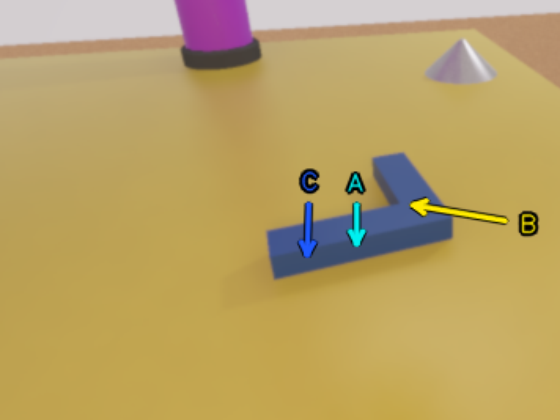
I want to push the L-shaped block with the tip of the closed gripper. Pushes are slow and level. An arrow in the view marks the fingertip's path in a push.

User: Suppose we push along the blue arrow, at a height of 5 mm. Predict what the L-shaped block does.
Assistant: It slides, and turns counterclockwise by about 15° (seen from above).

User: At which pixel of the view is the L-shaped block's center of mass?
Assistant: (379, 213)

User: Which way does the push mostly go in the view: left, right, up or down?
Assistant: down

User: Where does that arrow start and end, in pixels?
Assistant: From (308, 204) to (307, 254)
